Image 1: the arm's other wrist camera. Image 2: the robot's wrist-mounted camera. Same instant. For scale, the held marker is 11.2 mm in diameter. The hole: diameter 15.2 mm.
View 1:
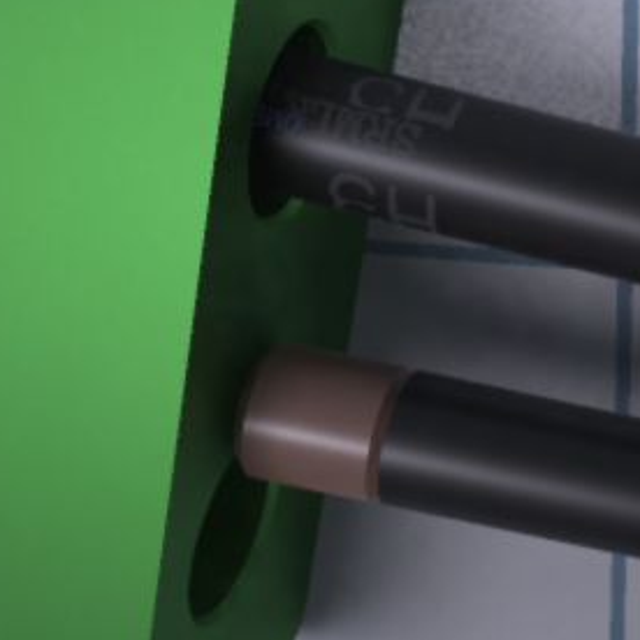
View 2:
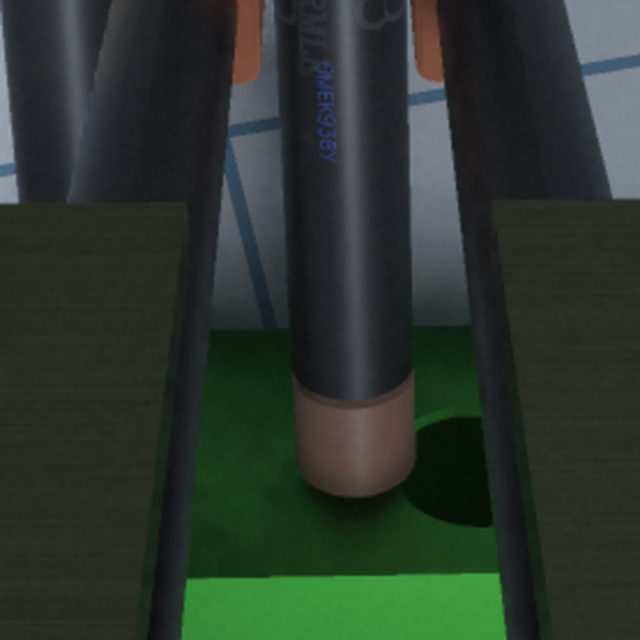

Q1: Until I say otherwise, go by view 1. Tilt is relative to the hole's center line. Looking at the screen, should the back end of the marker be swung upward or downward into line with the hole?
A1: downward
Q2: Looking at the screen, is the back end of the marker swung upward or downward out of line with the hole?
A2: upward
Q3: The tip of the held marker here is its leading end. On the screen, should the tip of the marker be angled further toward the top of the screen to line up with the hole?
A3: Yes
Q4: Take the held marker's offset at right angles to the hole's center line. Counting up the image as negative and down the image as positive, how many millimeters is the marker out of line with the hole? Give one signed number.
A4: -10.0 mm
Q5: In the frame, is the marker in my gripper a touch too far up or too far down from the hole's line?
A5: up
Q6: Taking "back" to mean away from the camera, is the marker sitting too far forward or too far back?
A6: too far forward
